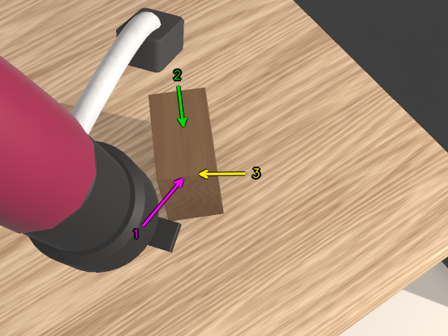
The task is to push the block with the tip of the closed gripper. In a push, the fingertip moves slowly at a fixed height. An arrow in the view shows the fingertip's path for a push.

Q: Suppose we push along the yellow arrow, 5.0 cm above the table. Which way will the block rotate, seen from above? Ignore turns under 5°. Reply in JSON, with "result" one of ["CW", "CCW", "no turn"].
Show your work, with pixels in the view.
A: The push goes from (244, 173) to (200, 174).
In the view, it goes mostly left.
The center of mass is at (186, 155). Projected to the push's height, it's at (184, 146).
The push's line passes below the center of mass.
Pushing left, below the center of mass, turns it clockwise.
Answer: {"result": "CW"}
